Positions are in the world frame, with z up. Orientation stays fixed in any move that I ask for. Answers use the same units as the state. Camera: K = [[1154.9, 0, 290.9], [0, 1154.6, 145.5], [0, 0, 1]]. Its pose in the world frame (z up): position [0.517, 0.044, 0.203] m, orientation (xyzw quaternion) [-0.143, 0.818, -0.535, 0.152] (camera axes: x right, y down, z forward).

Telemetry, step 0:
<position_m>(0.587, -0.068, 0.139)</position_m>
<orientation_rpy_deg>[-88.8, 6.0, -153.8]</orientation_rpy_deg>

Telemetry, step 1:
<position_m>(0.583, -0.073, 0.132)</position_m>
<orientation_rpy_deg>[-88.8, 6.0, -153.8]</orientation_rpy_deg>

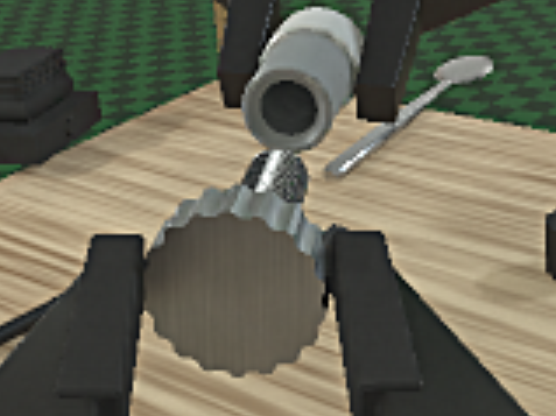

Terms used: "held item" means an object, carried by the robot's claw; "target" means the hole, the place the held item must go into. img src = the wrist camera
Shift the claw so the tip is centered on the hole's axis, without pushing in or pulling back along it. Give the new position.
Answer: (0.587, -0.072, 0.132)
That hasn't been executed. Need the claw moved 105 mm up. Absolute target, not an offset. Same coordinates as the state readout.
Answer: (0.583, -0.073, 0.237)
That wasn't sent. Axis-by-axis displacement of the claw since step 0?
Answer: (-0.004, -0.005, -0.007)
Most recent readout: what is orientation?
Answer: [-88.8, 6.0, -153.8]
